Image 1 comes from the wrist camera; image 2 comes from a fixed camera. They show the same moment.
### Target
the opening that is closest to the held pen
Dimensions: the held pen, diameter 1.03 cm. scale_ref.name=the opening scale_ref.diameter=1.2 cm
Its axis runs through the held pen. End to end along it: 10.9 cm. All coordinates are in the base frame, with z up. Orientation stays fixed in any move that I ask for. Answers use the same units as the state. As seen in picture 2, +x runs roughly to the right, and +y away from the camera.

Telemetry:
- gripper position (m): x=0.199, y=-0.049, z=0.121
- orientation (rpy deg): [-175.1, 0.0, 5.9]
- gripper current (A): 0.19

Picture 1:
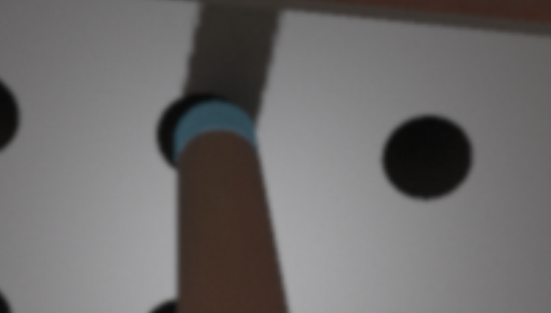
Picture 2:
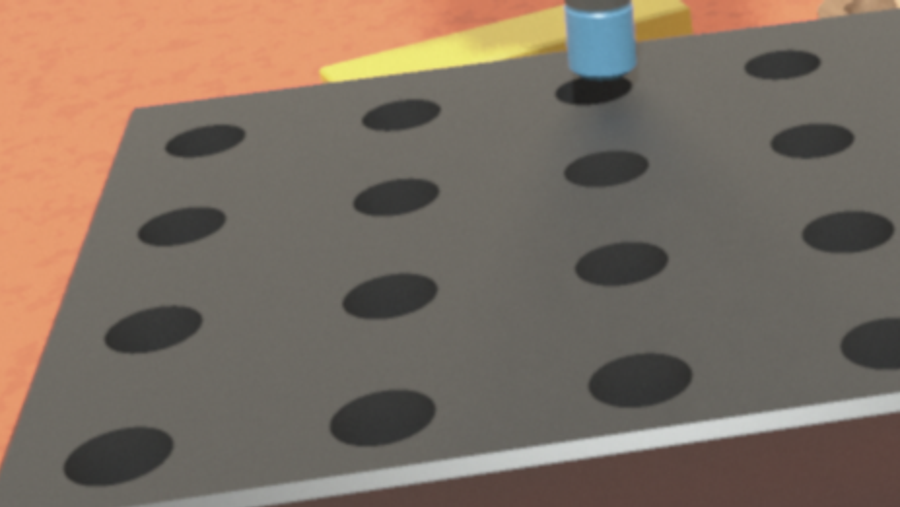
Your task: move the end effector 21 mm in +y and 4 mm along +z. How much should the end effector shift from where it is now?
x=0.000, y=0.021, z=0.004
